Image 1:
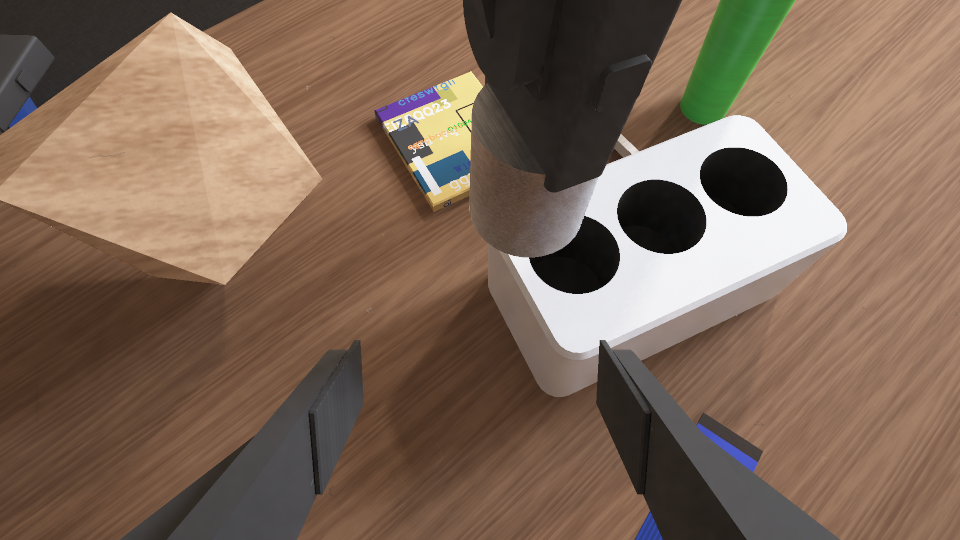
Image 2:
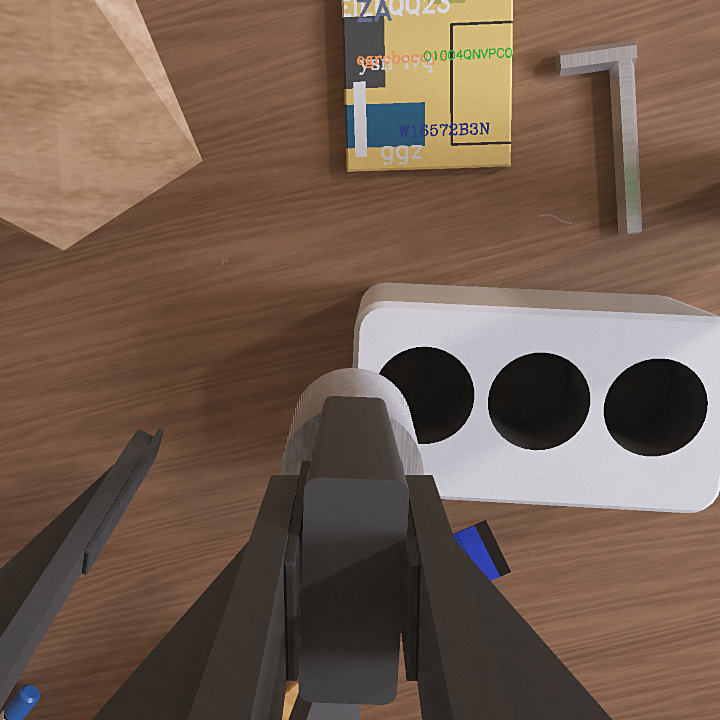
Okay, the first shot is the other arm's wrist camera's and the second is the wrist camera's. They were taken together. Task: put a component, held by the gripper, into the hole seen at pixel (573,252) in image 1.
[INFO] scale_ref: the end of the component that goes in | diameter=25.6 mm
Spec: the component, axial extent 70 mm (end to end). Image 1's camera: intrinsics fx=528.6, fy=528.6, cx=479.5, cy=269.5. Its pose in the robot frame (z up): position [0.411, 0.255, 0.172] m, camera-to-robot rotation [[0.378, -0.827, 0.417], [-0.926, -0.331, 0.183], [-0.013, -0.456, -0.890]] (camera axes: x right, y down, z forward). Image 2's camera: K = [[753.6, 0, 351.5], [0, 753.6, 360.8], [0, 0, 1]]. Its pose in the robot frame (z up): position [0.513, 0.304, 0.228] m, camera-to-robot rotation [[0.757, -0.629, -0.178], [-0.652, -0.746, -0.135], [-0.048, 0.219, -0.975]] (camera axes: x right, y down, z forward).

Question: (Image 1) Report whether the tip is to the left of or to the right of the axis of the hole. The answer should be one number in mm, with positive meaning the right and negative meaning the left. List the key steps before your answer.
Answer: Tip at (525, 210), hole at (573, 252)
Gap along the axis ≈ 30.5 mm
Pushed straight in, it lands at (518, 271)
Its miss has a component of 50.3 px to the left
Scale that way ≈ 3.59 px/mm
Offset = 50.3 / 3.59 = 14.0 mm
Answer: -14.0
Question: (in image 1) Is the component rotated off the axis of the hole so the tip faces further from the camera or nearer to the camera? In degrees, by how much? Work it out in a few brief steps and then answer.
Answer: If it were straight, the component would be seen about 34° from end-on
It's seen about 35° from end-on
Its back end leans 35 - 34 = 1° further from the camera, so its tip points nearer to the camera
Answer: nearer, 1°
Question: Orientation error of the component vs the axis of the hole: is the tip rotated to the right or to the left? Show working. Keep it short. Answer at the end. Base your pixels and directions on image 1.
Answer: Tip at (525, 210)
30 mm back along its center line: (544, 114)
If it were straight, that would be at (536, 116)
The difference has a component of 7.3 px to the right
At about 5.67 px/mm, that's 7.3 / 5.67 = 1.3 mm
Its back end leans asin(1.3 / 30) = 2° that way, so its tip points to the left
Answer: left
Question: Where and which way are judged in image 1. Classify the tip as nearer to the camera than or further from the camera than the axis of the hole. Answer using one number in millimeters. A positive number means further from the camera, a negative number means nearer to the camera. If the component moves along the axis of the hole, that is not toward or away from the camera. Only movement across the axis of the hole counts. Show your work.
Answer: Image 1: tip at (525, 210), hole at (573, 252)
Image 2: tip at (352, 423), hole at (423, 396)
Let g be the gap along the axis, d the offset away from image 1's camera, and s the offset to the right in image 1
s ≈ -14.0 mm
In image 1 it looks 6.0 mm out along the axis: 0.5 g + 0.86 d + 0.08 s = 6.0
In image 2 it looks 3.4 mm out along the axis: 0.27 g - 0.6 d + 0.75 s = 3.4
Solving: g = 30.5 mm, d = -9.4 mm
Answer: -9.4
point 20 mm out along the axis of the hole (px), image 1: (585, 213)
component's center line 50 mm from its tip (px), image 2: (352, 525)
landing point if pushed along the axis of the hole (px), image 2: (357, 388)
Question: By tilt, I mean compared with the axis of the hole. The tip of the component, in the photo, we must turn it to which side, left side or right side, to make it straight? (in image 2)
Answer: right
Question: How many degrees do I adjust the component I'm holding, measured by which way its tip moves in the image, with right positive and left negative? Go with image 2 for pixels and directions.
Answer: 3°
